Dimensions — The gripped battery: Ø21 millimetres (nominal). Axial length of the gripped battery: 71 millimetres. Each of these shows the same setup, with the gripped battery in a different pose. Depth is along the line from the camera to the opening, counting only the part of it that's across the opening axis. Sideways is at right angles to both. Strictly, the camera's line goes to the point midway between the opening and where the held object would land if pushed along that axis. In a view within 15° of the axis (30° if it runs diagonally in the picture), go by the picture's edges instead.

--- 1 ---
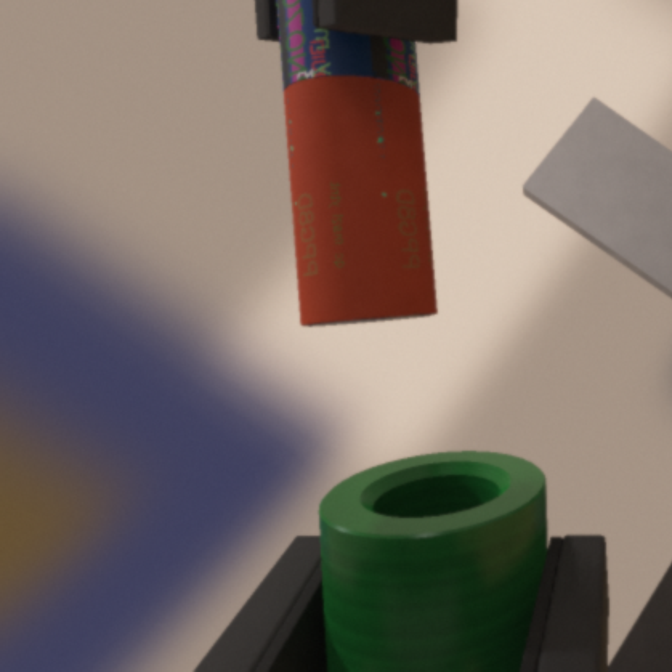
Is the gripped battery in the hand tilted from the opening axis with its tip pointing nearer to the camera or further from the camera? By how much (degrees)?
9° nearer
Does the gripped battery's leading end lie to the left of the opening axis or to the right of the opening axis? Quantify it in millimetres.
9.5 mm left
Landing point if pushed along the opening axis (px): (380, 500)

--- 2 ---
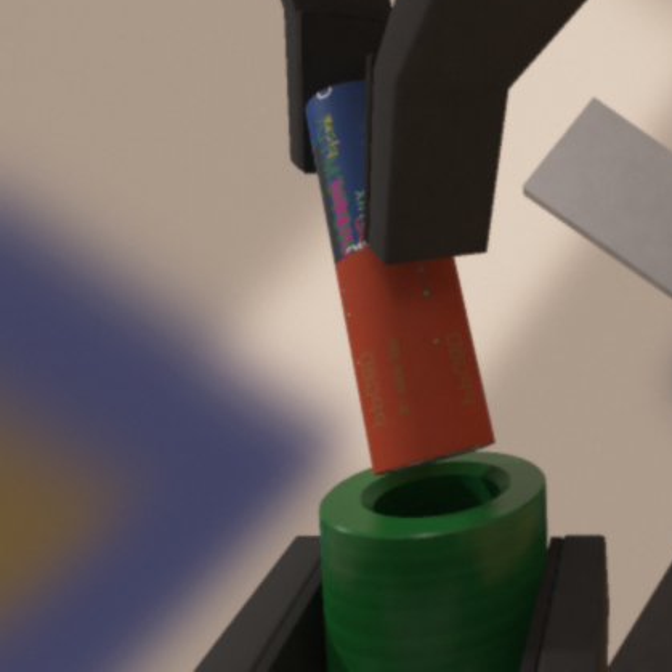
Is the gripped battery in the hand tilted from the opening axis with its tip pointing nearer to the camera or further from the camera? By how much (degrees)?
21° nearer
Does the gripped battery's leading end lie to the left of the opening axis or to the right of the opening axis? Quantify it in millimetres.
0.0 mm
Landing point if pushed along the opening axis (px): (437, 487)

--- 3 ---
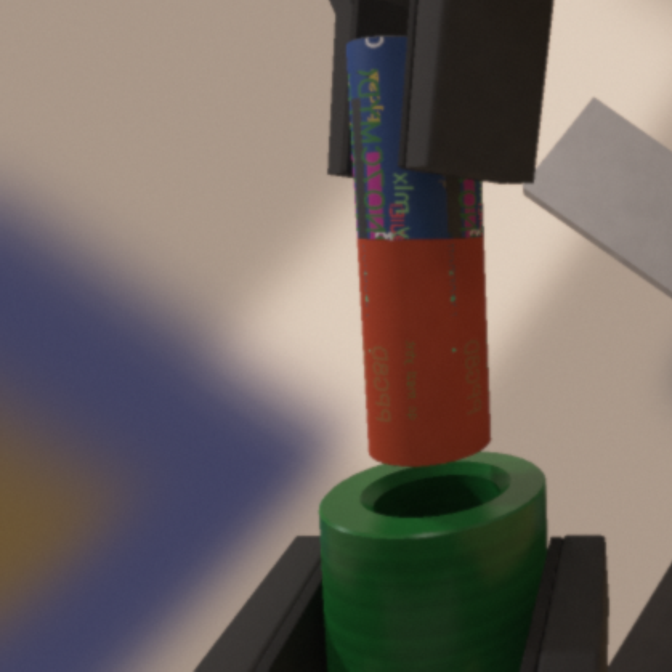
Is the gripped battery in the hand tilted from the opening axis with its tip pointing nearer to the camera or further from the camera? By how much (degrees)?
1° further
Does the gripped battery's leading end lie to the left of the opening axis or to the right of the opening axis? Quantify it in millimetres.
0.8 mm left
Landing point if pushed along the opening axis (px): (433, 482)

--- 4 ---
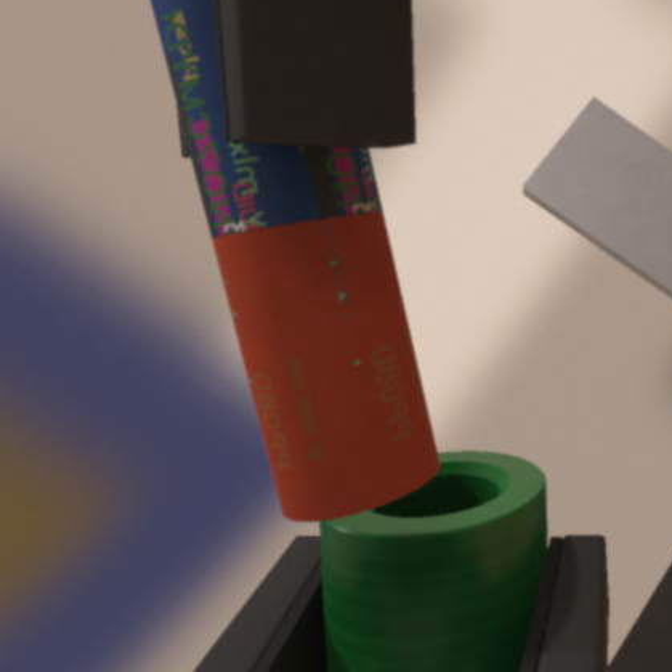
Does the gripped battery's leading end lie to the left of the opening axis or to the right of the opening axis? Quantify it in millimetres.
10.8 mm left
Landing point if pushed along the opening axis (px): (368, 554)

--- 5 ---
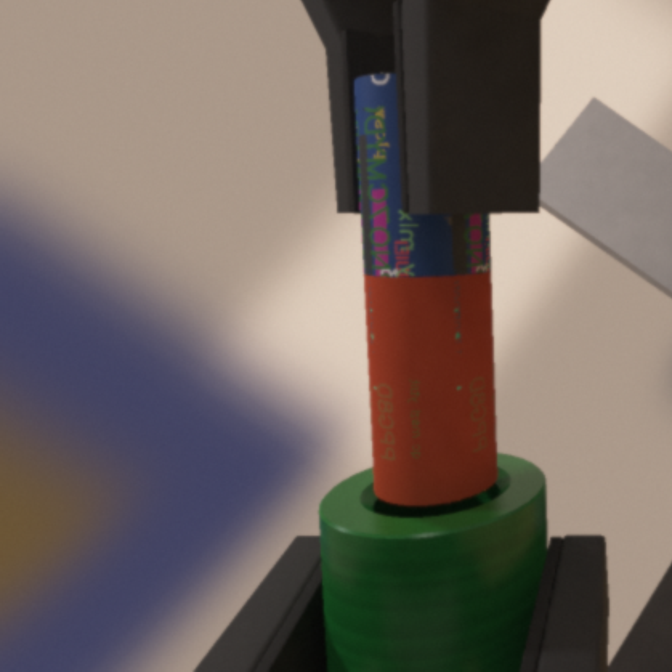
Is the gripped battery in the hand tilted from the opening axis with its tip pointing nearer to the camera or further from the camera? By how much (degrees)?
0°
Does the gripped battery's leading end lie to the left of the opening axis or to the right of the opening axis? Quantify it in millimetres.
0.0 mm
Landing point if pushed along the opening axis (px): (437, 486)

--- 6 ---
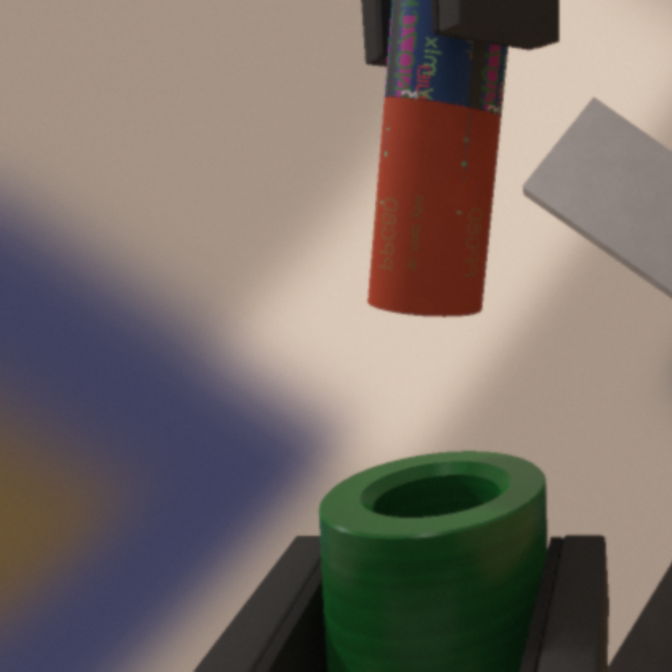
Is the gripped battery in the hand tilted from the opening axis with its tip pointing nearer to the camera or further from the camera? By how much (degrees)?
3° further
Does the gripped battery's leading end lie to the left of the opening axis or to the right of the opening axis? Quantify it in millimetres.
0.8 mm left
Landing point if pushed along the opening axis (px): (432, 460)

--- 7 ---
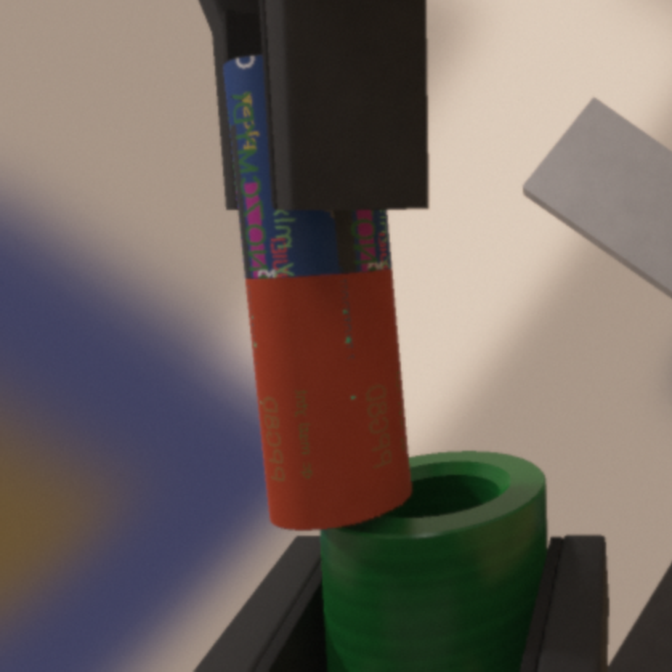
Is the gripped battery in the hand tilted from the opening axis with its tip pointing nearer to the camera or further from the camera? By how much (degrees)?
3° nearer
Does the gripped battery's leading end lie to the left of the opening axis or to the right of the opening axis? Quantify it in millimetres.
15.0 mm left
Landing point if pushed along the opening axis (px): (344, 513)

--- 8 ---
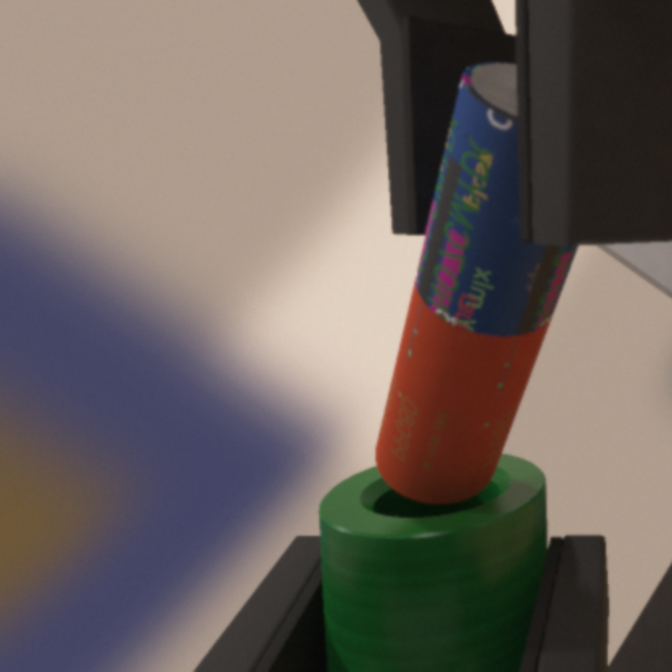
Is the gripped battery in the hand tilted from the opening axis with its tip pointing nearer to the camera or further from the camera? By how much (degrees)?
32° further
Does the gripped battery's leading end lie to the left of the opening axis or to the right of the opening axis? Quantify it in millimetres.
0.2 mm right
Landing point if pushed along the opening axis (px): (438, 486)
